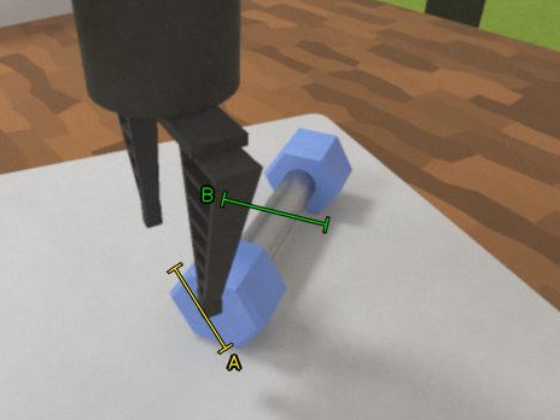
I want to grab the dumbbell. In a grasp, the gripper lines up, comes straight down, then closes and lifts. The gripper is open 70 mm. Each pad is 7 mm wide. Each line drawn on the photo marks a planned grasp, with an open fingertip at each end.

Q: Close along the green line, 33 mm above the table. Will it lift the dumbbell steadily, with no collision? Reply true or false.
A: false
